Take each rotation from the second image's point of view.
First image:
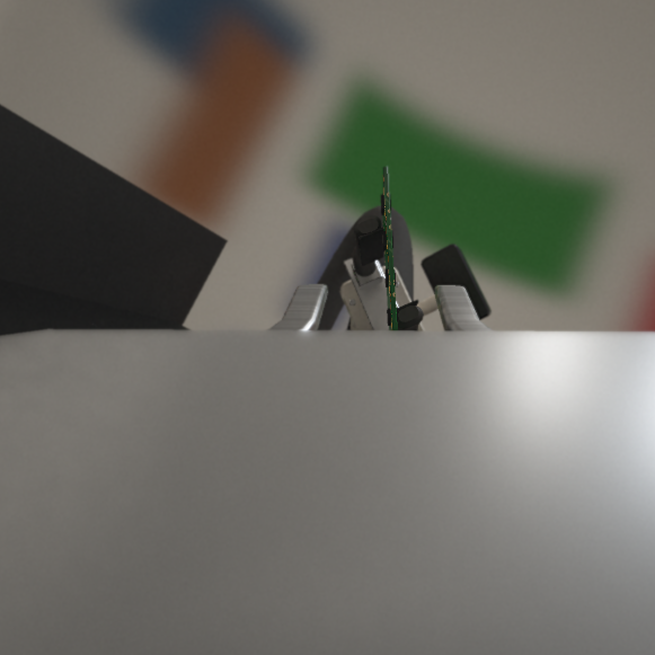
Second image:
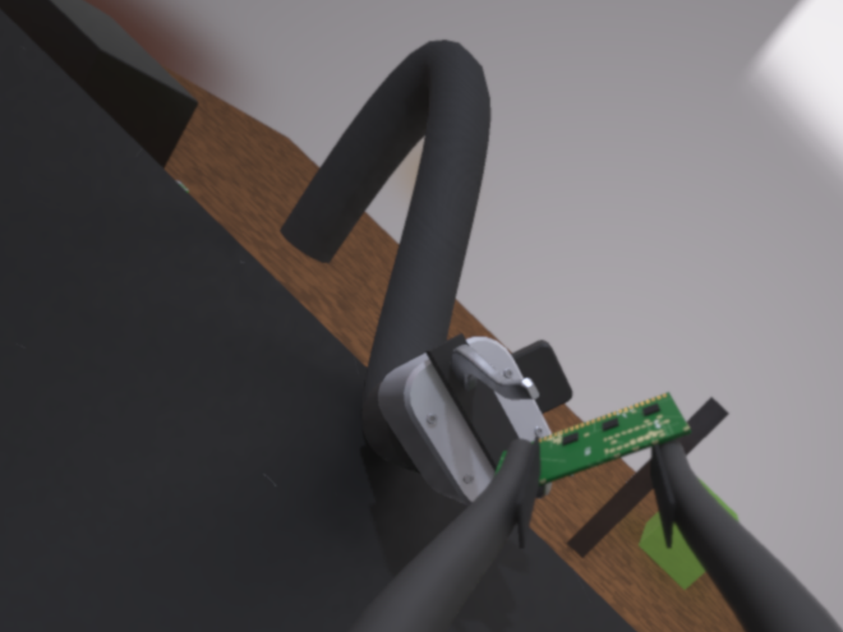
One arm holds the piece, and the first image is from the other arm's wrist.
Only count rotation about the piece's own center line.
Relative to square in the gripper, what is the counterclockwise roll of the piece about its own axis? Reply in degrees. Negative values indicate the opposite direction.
20.5

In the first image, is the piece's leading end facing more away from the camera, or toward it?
Toward

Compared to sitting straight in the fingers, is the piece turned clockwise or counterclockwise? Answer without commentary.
Counterclockwise
